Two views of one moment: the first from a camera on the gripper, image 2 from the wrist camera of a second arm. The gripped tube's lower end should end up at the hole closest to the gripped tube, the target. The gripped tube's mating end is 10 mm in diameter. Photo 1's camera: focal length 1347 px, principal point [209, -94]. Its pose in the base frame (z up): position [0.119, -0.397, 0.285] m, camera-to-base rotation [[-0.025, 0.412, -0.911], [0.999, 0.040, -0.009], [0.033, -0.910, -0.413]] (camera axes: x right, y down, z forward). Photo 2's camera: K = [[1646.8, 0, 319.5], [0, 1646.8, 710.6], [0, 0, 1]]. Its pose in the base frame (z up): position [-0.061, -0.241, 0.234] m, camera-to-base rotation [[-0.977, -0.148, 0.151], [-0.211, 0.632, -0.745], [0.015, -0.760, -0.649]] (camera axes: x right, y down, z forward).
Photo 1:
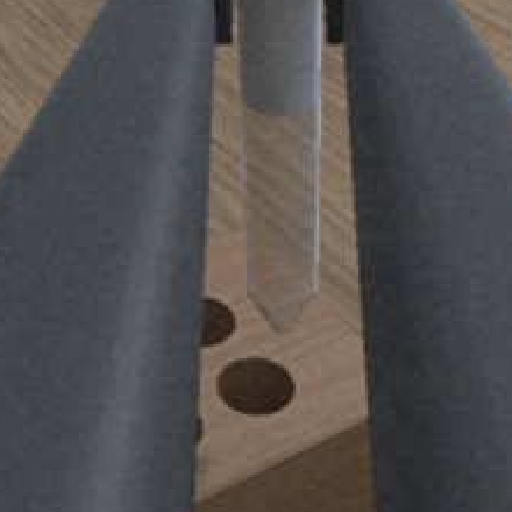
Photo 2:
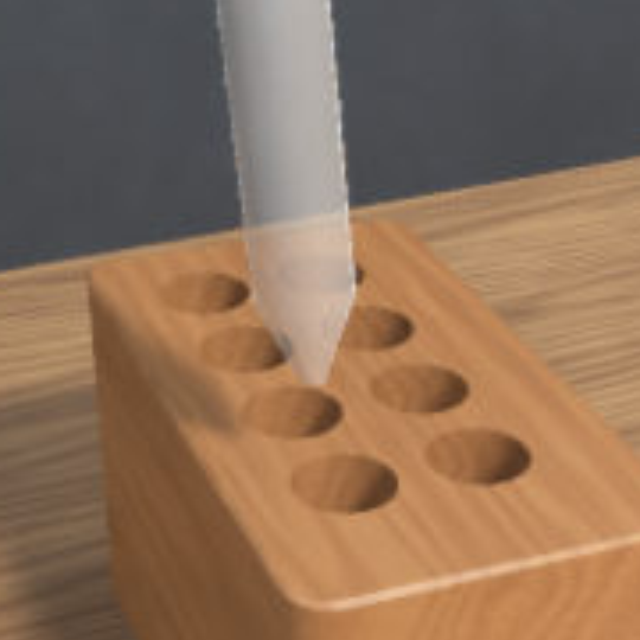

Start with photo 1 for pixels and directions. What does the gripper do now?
Swing the gripped tube's top 3 deg right and 8 deg away from the camera, pivoting on its leading end. Shift the gripped tube 3.3 mm left and 2.7 mm away from the camera. Then slide it straight in.
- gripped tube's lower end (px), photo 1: [282, 328]
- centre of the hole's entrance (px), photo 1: [255, 385]
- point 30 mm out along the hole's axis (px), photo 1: [265, 220]
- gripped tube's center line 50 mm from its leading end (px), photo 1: [279, 47]
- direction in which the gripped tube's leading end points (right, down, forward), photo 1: [0.04, 0.85, 0.52]
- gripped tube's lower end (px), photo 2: [313, 380]
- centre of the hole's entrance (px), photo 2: [344, 482]
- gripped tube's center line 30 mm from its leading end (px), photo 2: [280, 74]
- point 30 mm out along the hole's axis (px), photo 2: [352, 217]
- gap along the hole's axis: 13.7 mm
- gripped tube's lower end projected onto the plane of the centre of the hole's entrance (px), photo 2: [312, 495]
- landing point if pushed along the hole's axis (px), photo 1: [276, 401]
